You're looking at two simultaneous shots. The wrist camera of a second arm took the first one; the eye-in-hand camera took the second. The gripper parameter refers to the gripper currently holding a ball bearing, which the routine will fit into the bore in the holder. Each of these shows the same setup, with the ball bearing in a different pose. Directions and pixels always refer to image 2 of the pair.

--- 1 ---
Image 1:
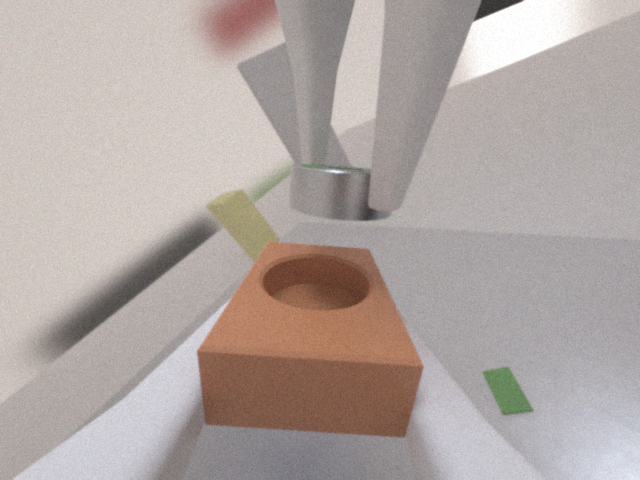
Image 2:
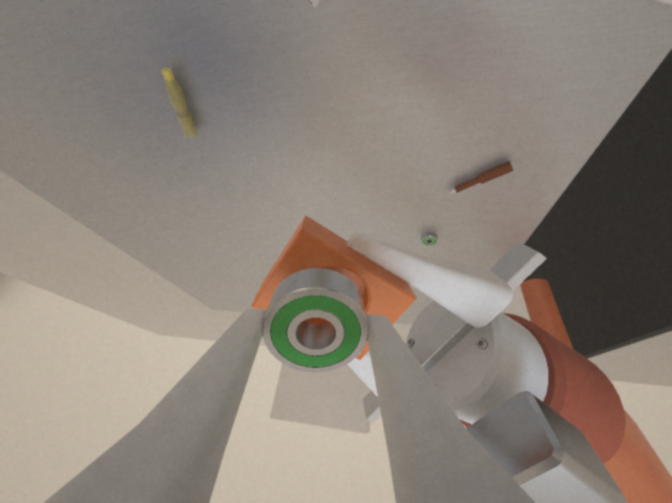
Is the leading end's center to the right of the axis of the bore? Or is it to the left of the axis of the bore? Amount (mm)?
left, 4.8 mm
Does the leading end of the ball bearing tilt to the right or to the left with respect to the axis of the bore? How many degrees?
0 degrees
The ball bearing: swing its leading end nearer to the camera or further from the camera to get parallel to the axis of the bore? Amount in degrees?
0 degrees
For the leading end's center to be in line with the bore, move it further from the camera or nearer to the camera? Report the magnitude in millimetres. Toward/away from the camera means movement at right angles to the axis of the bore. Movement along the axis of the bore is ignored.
further, 9.3 mm
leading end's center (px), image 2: x=317, y=309
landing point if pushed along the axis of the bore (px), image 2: x=319, y=281
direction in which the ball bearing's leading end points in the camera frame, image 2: [-0.03, -0.38, 0.92]
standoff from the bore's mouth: 18.5 mm

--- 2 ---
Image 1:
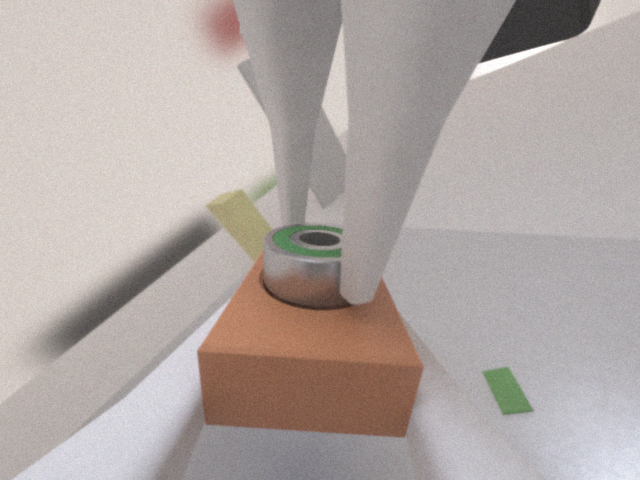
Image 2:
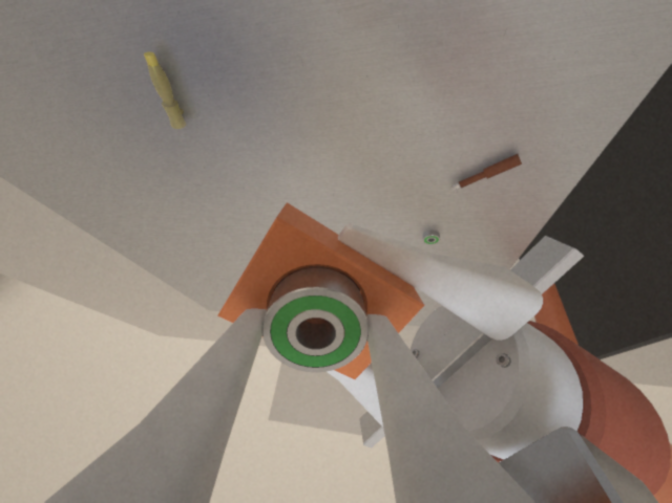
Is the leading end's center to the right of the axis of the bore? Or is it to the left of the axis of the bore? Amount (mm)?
0.0 mm
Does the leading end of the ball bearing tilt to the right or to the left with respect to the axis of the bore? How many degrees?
0 degrees
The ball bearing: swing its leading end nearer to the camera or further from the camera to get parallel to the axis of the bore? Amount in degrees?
0 degrees
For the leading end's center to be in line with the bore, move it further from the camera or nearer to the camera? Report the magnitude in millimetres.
0.0 mm
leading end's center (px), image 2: x=317, y=309
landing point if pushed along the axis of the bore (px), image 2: x=317, y=309
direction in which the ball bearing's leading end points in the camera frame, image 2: [-0.03, -0.38, 0.92]
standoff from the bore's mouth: 0.2 mm

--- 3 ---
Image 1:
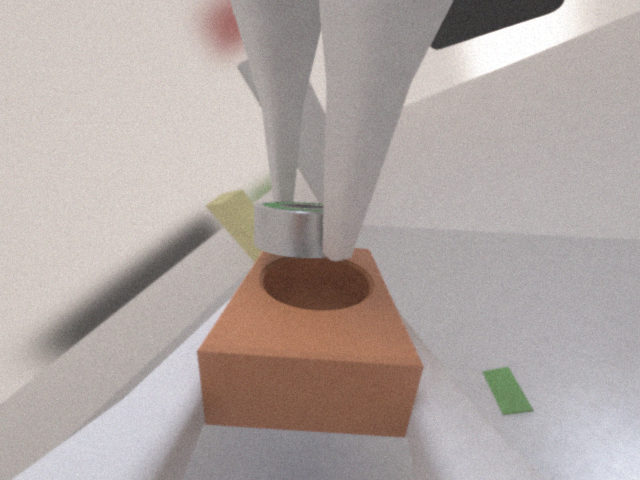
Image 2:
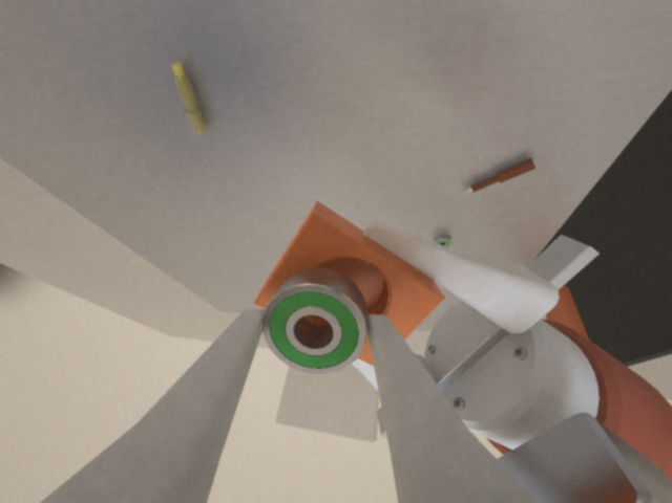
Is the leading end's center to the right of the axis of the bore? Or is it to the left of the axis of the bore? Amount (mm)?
left, 8.4 mm
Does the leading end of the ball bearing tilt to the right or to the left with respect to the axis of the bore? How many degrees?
right, 6 degrees
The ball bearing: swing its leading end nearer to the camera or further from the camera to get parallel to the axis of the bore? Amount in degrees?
nearer, 3 degrees
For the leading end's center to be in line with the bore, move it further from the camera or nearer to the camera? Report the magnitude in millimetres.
0.0 mm
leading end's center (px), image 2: x=320, y=310
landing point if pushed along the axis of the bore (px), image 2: x=321, y=298
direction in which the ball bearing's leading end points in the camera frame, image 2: [0.10, -0.32, 0.94]
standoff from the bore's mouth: 7.1 mm

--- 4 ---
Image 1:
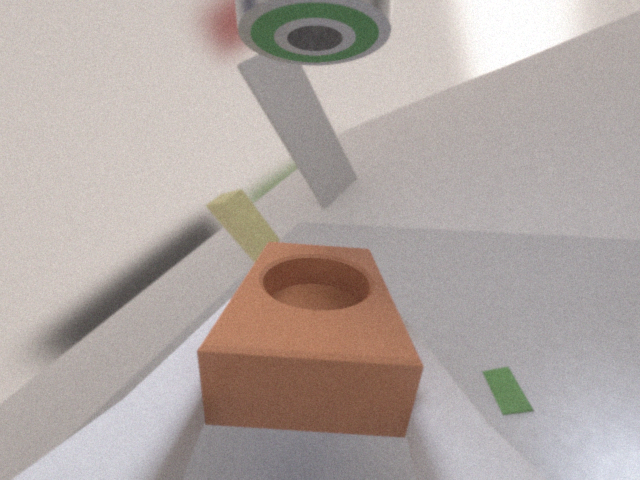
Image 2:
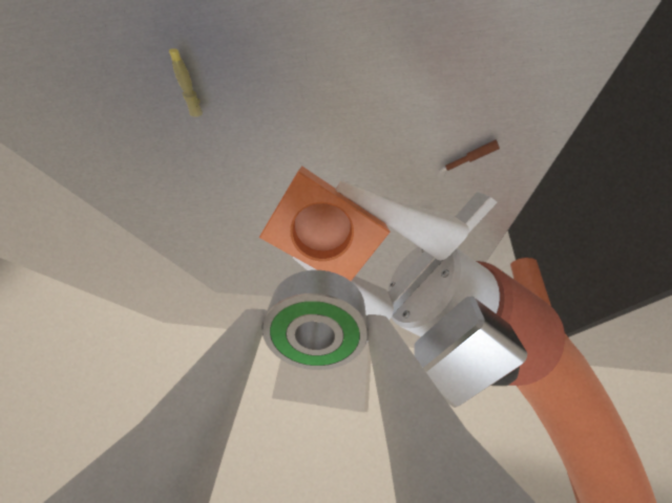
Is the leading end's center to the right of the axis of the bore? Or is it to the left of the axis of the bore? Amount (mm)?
right, 0.4 mm
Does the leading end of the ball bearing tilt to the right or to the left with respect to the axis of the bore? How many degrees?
right, 2 degrees
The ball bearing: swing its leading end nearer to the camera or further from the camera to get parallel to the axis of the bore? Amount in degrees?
further, 4 degrees
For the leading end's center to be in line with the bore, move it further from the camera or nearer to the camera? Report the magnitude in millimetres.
nearer, 4.7 mm
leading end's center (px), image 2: x=318, y=308
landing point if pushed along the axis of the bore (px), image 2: x=322, y=241
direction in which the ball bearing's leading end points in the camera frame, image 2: [0.02, -0.47, 0.88]
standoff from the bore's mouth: 55.0 mm

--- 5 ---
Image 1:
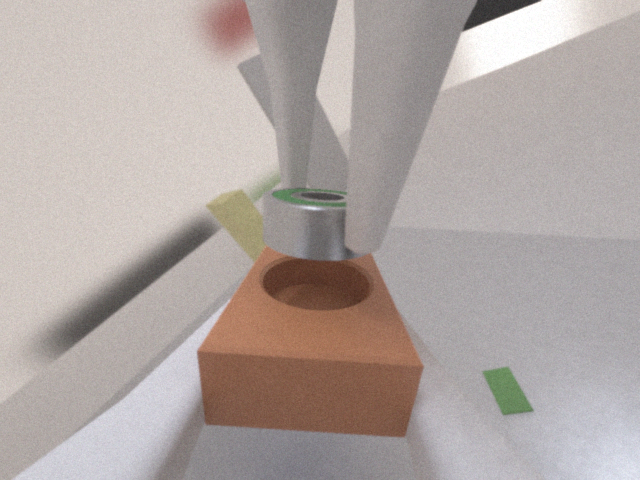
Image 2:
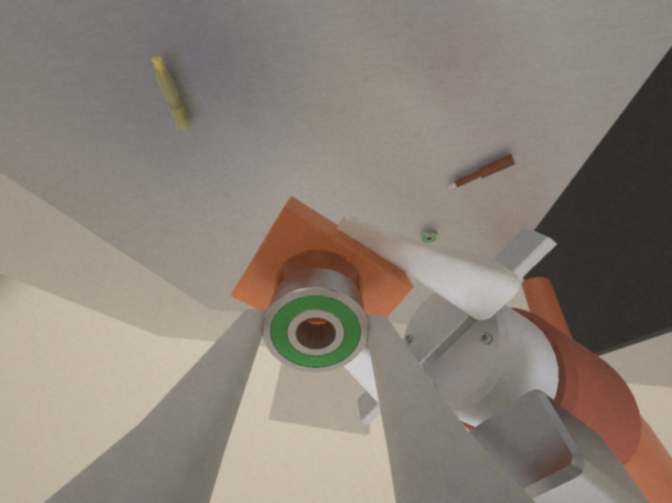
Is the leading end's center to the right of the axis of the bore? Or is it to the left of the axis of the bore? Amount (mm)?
0.0 mm
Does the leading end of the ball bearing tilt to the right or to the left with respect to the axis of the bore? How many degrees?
0 degrees
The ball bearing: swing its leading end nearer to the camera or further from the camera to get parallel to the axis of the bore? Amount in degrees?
0 degrees
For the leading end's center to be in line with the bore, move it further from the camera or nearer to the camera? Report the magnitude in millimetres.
nearer, 0.1 mm
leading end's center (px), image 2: x=317, y=309
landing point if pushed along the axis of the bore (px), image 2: x=318, y=290
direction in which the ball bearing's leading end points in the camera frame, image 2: [-0.03, -0.38, 0.92]
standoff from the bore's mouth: 11.7 mm

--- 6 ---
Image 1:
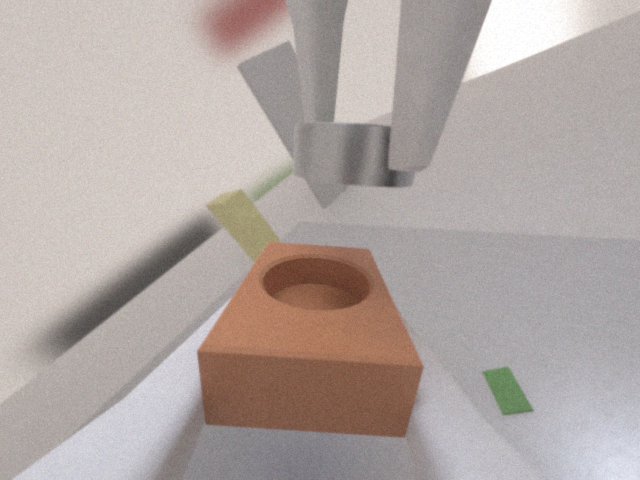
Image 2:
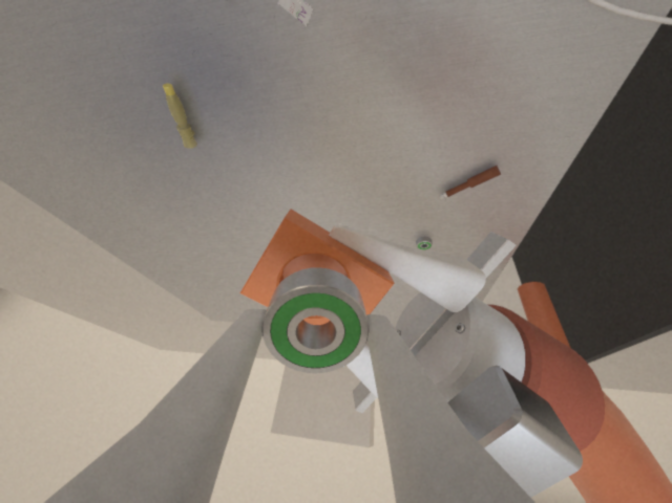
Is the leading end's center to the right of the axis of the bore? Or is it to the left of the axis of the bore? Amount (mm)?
right, 1.8 mm
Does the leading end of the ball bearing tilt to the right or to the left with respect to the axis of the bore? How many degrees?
0 degrees
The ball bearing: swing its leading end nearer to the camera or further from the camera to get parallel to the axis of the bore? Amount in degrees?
0 degrees
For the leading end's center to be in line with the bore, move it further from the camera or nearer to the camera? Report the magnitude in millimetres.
further, 6.9 mm
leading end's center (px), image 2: x=317, y=310
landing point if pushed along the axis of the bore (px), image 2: x=319, y=273
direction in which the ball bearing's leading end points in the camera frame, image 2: [-0.04, -0.34, 0.94]
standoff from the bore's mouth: 27.8 mm
